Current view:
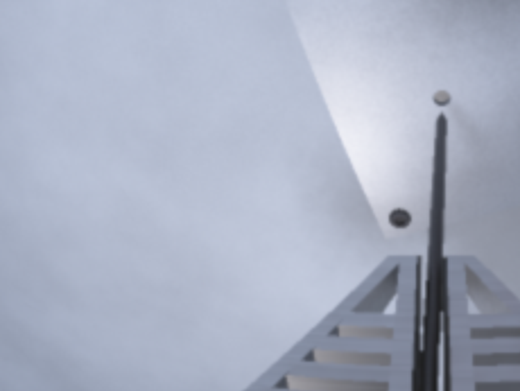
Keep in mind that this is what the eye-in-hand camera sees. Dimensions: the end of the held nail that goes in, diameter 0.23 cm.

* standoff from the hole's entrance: 8.5 mm
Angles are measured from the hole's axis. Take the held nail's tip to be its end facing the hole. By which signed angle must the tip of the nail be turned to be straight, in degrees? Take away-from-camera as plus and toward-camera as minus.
+3°
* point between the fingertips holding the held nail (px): [431, 267]
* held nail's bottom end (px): [442, 112]
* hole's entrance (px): [441, 98]
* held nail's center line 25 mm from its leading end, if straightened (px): [443, 180]
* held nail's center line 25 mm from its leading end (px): [438, 187]
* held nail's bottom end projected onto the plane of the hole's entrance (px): [441, 94]
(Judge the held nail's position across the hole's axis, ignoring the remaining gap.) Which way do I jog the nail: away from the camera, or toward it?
away
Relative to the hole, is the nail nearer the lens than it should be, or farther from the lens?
Nearer
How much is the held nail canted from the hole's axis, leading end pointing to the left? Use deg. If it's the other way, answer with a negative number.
-2
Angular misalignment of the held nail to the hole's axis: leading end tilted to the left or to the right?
right
